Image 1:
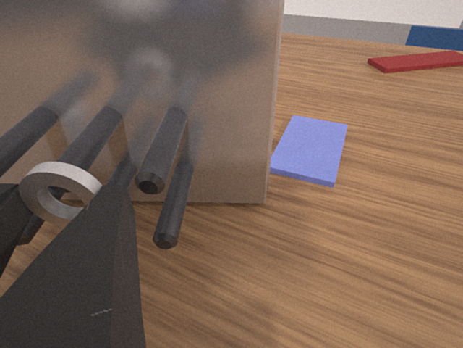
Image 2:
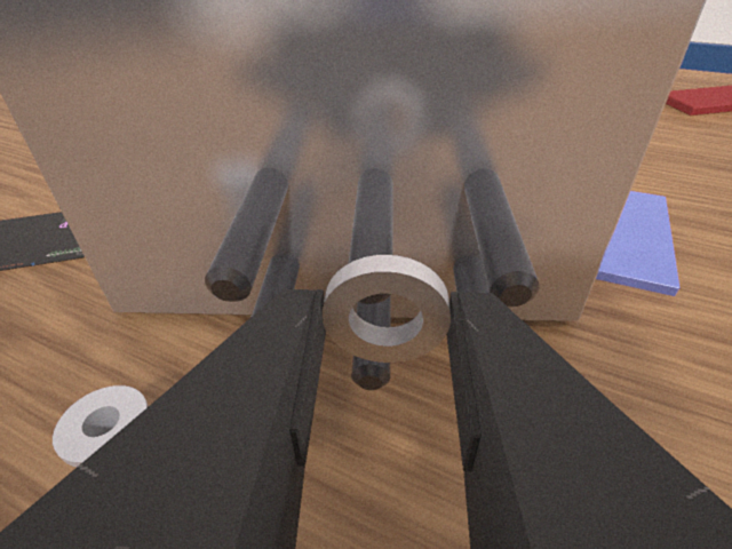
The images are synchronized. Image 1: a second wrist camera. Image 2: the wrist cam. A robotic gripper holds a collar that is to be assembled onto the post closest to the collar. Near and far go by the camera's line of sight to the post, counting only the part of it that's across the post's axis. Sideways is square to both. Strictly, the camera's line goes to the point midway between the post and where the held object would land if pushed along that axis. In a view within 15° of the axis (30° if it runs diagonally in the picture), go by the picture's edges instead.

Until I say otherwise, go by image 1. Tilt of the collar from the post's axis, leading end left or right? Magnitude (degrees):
right, 1°
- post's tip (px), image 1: (57, 185)
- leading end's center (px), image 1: (70, 191)
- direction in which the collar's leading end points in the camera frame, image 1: [0.07, -0.64, 0.77]
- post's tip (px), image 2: (368, 293)
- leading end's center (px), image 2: (386, 302)
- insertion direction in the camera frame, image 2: [0.04, -0.64, 0.77]
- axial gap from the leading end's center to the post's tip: 0.4 mm
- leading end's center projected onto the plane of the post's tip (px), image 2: (386, 301)
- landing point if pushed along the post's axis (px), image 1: (70, 190)
